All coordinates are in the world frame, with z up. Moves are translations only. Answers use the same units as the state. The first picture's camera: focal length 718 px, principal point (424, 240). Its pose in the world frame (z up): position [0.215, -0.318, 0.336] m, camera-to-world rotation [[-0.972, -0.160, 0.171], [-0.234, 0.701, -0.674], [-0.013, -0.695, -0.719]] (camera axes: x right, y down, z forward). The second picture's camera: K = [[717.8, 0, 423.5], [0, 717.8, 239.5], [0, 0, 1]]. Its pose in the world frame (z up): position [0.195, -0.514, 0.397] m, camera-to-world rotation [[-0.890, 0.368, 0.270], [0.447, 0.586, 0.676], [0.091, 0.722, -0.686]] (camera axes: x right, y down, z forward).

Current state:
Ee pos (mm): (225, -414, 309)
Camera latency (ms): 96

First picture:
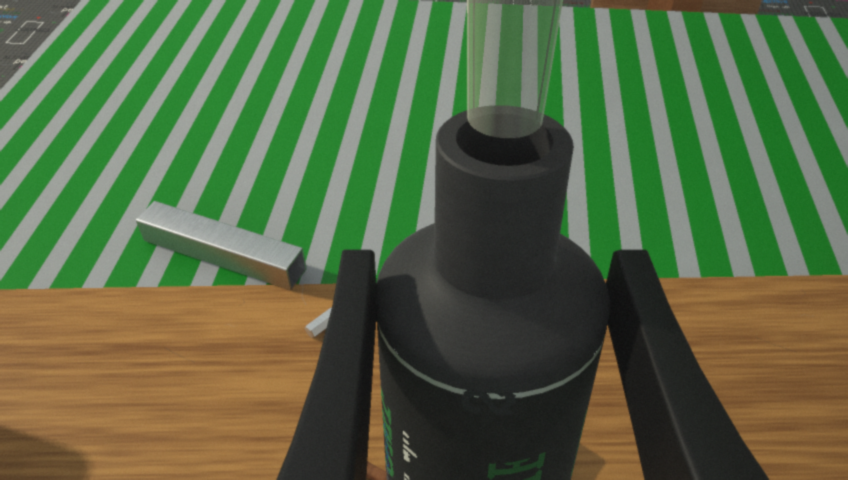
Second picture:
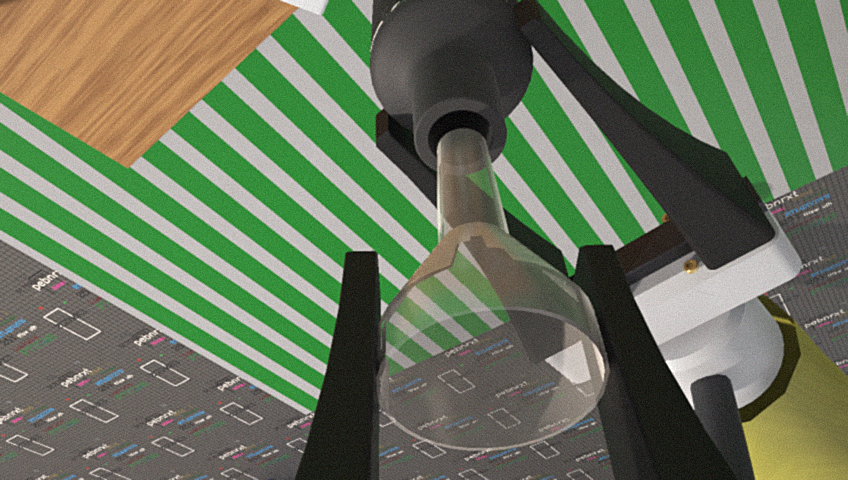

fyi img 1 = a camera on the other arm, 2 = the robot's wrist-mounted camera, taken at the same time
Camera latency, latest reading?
96 ms
